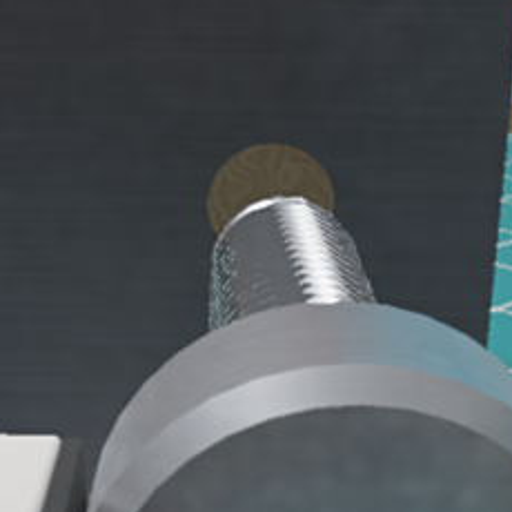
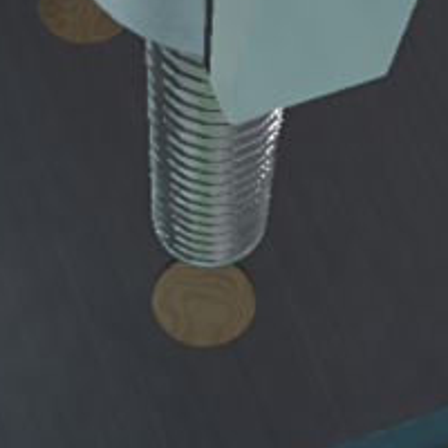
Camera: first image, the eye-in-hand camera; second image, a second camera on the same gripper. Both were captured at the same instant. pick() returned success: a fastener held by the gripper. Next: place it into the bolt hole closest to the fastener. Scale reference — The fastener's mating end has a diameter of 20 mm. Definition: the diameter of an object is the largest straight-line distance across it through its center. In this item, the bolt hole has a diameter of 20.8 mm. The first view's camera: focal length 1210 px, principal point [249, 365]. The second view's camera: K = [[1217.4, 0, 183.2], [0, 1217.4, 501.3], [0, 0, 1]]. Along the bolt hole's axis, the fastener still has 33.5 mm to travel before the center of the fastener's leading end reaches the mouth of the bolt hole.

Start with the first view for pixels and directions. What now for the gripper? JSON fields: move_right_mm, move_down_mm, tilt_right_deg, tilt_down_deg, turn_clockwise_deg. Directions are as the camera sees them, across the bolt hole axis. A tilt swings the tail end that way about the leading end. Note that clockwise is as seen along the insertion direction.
{"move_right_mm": -0.3, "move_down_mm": -0.1, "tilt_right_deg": 0, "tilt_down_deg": 0, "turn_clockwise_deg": 0}
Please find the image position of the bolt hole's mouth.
[271, 207]
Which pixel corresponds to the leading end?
[283, 266]
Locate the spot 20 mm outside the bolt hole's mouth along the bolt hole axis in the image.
[276, 239]
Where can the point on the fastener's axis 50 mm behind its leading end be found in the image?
[308, 412]
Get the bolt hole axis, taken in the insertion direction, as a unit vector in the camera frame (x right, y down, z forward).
[-0.02, -0.36, 0.93]
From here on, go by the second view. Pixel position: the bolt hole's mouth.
[204, 297]
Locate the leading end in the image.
[209, 217]
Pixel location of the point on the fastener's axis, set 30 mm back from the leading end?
[215, 121]
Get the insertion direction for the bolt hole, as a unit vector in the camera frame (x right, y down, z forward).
[-0.01, 0.25, 0.97]
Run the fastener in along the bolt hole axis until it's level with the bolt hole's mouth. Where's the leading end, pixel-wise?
[204, 298]
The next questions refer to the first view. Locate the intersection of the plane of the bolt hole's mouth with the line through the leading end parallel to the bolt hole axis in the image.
[272, 208]
